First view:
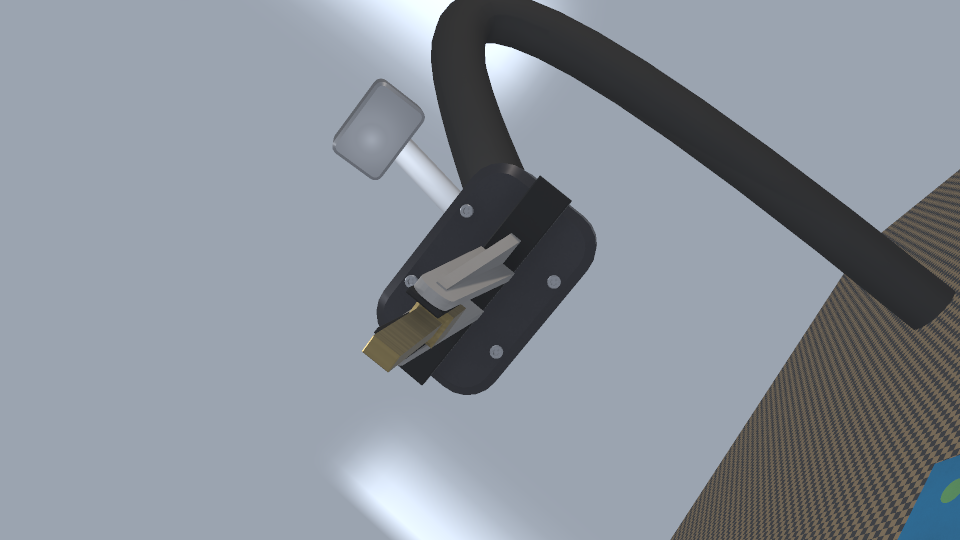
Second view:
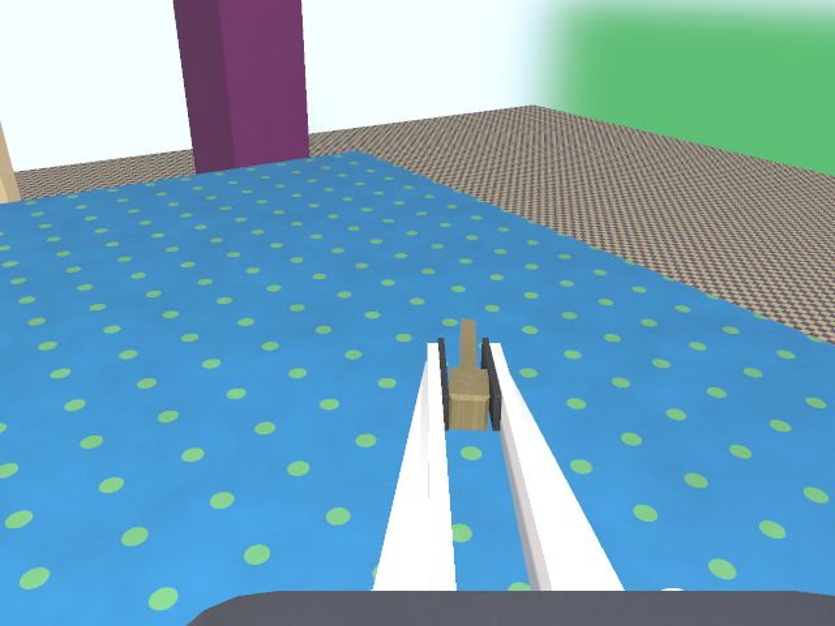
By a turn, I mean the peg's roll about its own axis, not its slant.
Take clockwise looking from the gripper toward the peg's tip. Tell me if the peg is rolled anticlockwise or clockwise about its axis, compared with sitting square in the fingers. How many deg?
Clockwise, 2°
